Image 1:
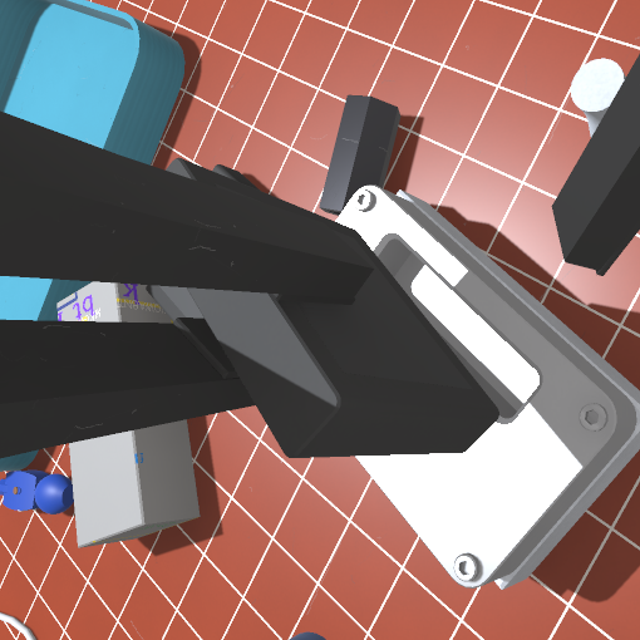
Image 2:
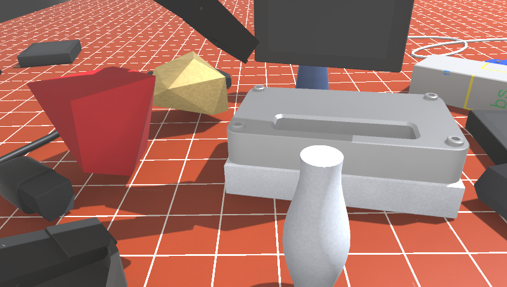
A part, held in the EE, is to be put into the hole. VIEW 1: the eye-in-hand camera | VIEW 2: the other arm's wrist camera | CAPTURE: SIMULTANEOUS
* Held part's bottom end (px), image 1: (403, 332)
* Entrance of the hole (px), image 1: (443, 322)
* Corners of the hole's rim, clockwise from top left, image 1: (390, 233), (541, 378), (504, 423), (361, 274)
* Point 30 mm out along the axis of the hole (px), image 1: (372, 305)
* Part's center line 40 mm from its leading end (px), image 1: (268, 301)
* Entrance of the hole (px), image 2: (342, 125)
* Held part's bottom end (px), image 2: (325, 62)
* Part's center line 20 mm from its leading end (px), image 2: (329, 11)
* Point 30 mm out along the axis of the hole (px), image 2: (349, 57)
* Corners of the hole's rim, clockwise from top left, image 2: (278, 114), (412, 123), (418, 138), (273, 127)
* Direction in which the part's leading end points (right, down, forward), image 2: [0.03, 0.87, 0.49]
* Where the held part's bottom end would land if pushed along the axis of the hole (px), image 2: (321, 124)
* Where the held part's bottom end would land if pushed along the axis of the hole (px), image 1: (467, 344)

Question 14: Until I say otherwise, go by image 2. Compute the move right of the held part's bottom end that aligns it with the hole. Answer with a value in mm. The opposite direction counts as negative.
9.2

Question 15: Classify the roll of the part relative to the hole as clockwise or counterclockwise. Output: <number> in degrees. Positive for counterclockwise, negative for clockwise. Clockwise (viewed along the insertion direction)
-6

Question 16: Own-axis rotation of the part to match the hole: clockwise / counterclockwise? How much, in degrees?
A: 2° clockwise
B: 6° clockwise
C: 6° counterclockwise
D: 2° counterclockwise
C

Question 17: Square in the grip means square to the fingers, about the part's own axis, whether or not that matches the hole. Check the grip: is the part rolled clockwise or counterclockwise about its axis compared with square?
Clockwise

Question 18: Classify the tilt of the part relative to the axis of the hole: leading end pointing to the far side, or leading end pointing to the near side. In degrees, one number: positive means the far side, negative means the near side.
1
